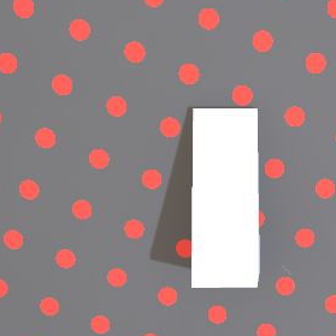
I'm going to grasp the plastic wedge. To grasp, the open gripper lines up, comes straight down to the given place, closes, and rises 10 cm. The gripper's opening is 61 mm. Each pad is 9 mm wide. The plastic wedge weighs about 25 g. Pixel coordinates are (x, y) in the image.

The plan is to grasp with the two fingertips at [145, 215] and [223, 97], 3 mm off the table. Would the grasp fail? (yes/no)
yes
